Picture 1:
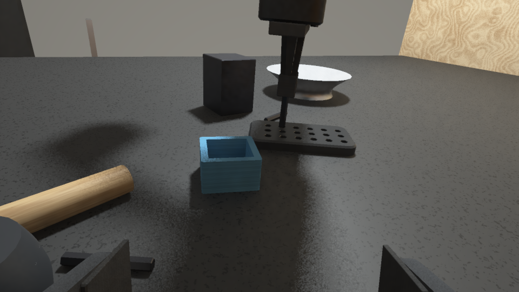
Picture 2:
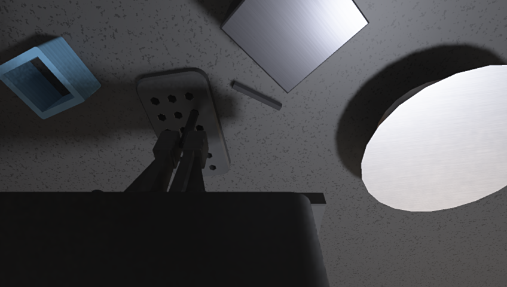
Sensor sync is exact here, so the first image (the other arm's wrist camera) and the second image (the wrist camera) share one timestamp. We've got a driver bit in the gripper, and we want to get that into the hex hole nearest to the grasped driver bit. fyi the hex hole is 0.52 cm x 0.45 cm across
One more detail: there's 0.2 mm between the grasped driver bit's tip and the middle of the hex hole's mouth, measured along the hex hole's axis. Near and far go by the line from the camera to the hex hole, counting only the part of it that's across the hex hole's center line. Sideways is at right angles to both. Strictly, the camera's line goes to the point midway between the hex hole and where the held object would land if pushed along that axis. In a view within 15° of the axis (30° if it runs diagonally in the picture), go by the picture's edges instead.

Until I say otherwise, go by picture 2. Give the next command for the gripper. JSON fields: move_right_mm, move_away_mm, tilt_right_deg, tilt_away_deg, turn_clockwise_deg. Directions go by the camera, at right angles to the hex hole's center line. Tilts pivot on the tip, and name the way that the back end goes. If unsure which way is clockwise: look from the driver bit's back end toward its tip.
{"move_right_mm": -0.1, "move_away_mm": 0.1, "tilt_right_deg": -1, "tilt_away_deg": 0, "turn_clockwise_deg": -9}
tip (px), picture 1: [281, 126]
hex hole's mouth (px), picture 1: [281, 126]
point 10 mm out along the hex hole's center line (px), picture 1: [283, 114]
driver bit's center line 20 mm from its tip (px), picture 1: [284, 101]
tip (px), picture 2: [194, 113]
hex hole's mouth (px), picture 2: [194, 113]
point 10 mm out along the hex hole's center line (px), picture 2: [191, 122]
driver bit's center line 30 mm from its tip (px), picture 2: [183, 144]
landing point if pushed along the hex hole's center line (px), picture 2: [194, 113]
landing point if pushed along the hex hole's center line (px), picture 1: [281, 126]
